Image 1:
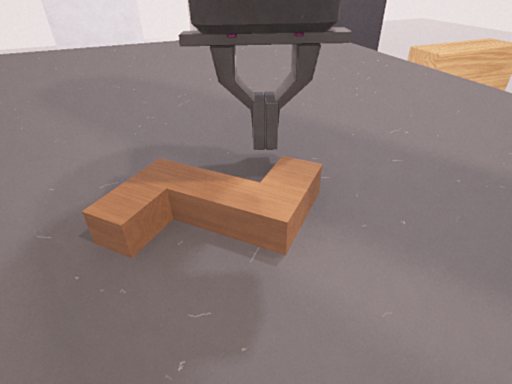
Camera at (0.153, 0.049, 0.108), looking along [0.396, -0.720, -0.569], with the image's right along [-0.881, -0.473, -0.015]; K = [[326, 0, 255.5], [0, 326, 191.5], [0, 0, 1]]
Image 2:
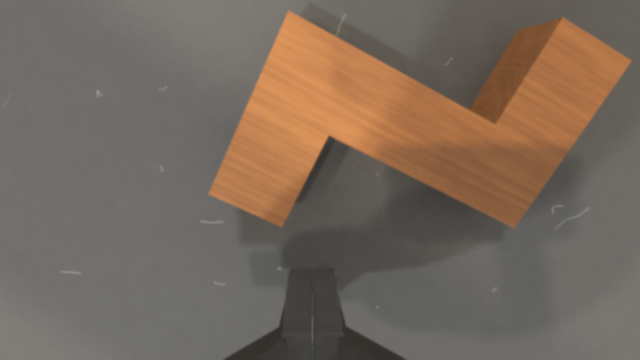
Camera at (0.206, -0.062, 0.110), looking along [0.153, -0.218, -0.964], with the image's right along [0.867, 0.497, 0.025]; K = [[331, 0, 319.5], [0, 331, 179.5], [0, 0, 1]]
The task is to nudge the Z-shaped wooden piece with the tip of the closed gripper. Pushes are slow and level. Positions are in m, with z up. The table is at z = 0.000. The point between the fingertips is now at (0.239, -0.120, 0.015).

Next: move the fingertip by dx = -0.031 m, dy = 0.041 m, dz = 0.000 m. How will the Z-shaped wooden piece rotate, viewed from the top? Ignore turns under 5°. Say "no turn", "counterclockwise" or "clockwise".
clockwise
